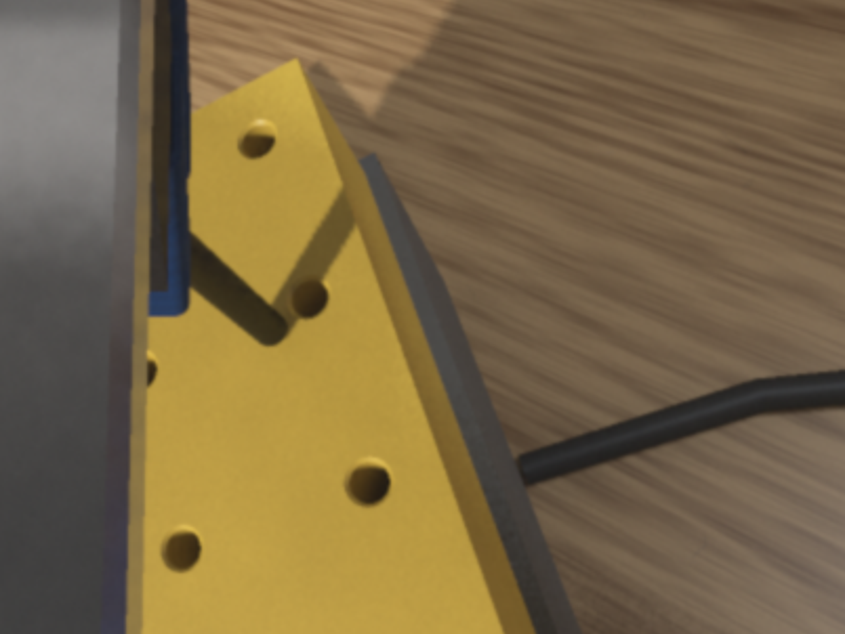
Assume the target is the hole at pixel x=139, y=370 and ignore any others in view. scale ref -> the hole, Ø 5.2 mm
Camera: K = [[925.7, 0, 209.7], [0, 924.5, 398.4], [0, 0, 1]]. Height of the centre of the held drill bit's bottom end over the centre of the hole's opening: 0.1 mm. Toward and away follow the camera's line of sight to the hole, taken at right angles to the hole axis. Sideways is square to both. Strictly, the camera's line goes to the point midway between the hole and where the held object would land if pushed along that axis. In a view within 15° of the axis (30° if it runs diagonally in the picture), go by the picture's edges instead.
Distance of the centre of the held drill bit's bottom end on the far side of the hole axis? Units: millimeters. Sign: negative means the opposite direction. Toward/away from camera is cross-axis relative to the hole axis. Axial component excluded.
-13.8
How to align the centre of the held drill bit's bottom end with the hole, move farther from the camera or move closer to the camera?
Farther
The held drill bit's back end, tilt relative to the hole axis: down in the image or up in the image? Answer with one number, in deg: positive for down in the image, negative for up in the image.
0
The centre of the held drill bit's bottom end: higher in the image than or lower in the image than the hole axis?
Higher
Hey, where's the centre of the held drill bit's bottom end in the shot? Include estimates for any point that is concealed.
x=272, y=331
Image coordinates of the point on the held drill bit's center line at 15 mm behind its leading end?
x=226, y=291
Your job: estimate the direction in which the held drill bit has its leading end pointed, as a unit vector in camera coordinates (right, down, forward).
[0.41, 0.25, 0.88]
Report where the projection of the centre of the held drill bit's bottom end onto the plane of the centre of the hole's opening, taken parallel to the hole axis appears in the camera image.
x=272, y=331
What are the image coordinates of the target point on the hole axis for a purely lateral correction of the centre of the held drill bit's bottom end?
x=138, y=370
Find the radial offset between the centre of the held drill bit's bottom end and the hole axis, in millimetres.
20.1
